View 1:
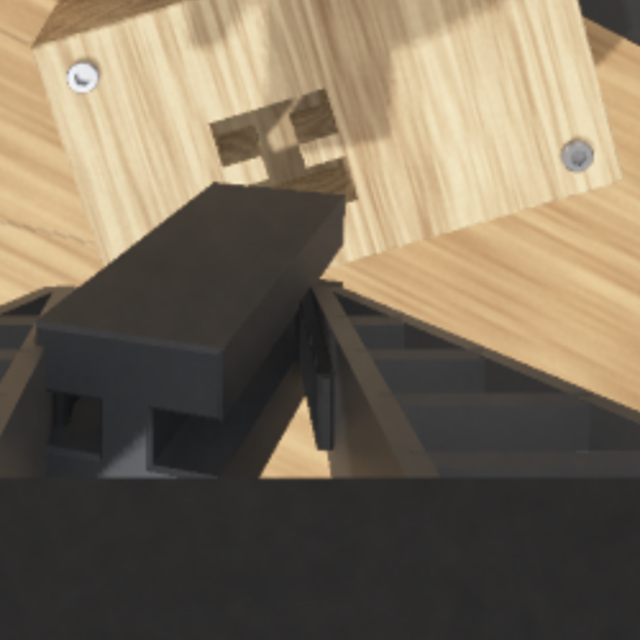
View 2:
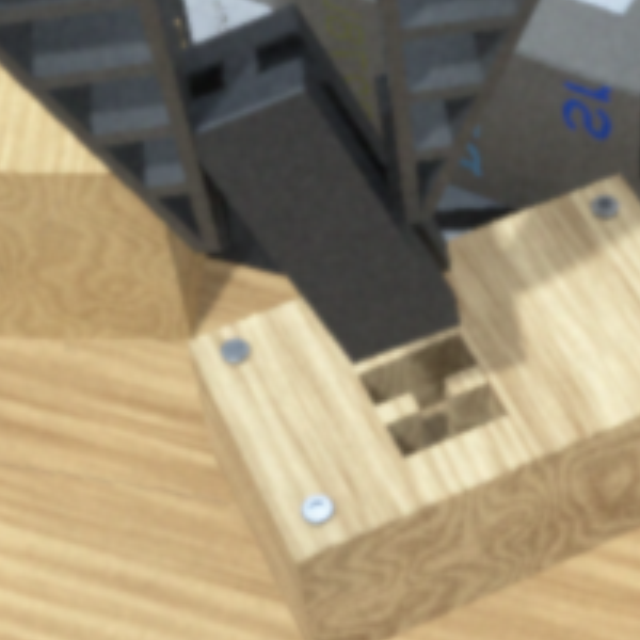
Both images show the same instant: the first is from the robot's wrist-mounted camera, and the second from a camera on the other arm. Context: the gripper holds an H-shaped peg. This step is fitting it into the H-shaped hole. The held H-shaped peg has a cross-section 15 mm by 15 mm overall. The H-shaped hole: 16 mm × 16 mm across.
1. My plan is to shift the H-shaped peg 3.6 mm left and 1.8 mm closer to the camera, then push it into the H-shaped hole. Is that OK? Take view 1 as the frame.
Not yet. That move goes the wrong way. Tilt the H-shaped peg's rear end 18° right and 10° farther from the camera, pivoting on its tip. Turn it 17° counterclockwise, as seen from its rear end. Shift the H-shaped peg 3.6 mm right and 1.8 mm closer to the camera. Then guide it straight in.
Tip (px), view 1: (277, 253)
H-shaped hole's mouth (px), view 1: (284, 161)
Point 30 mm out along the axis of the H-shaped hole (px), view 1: (310, 249)
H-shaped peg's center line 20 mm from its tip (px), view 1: (224, 316)
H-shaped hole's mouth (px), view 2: (432, 394)
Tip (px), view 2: (401, 303)
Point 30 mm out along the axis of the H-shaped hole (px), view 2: (419, 258)
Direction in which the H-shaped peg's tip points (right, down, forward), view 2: [0.34, 0.57, 0.75]
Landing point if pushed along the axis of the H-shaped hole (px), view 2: (413, 412)
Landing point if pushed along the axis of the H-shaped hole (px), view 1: (261, 181)
